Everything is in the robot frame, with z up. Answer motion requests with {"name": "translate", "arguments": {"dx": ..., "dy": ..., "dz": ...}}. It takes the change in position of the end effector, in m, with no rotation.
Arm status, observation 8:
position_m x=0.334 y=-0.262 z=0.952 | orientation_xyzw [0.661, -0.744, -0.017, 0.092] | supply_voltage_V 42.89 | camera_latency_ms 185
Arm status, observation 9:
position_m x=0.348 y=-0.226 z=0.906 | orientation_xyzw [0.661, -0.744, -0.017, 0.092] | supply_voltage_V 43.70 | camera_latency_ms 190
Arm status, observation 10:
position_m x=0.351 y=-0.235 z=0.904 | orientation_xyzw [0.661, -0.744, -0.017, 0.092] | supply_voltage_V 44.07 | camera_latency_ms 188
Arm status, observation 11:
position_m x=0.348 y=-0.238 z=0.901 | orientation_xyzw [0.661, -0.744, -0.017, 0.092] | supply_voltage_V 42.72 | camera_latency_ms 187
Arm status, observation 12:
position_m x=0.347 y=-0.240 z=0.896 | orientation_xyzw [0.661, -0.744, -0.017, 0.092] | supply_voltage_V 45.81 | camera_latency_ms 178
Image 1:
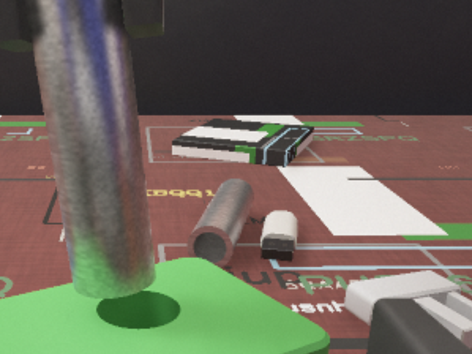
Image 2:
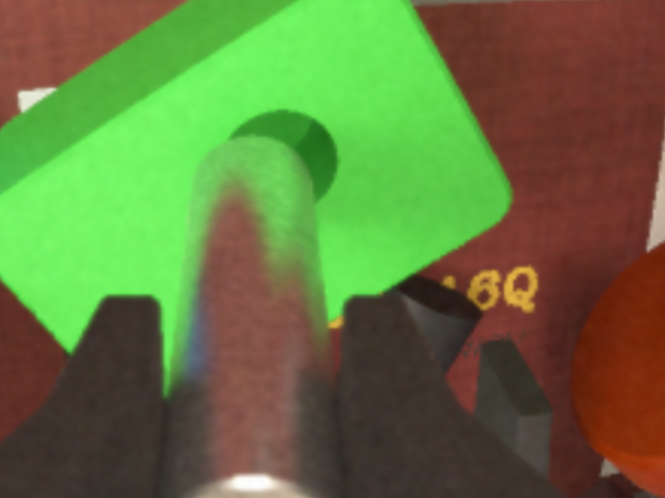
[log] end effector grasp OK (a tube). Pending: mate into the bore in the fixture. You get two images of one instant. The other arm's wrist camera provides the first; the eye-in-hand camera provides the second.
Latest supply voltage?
45.81 V
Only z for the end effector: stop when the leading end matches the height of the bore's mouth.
{"name": "translate", "arguments": {"dx": 0.000, "dy": 0.000, "dz": -0.007}}
